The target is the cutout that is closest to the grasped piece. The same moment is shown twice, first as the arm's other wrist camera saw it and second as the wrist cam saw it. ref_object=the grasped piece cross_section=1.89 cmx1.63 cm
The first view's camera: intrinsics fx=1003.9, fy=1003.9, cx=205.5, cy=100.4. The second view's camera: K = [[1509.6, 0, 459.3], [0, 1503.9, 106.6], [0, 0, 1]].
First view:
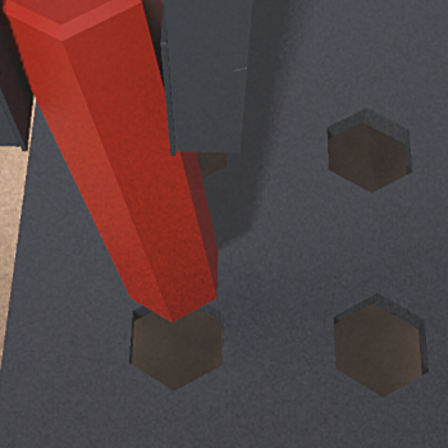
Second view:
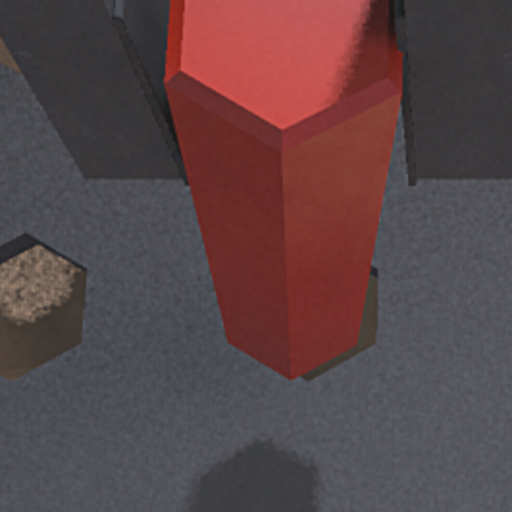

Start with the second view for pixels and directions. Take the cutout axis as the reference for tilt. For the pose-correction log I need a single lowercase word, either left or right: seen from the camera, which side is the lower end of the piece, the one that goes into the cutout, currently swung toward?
left
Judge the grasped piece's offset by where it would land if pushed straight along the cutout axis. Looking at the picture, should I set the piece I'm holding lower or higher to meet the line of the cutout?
higher
